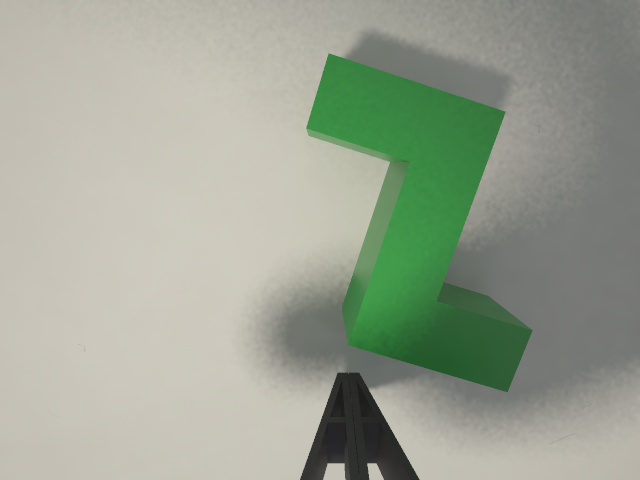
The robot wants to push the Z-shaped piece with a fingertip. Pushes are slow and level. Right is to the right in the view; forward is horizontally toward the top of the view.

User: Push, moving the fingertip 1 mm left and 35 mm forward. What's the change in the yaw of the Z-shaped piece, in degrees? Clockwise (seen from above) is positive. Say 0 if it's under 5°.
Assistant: 10

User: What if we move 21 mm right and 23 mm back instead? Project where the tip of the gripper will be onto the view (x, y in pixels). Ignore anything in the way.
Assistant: [408, 452]

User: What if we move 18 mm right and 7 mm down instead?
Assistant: [398, 380]

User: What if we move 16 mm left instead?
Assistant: [300, 390]
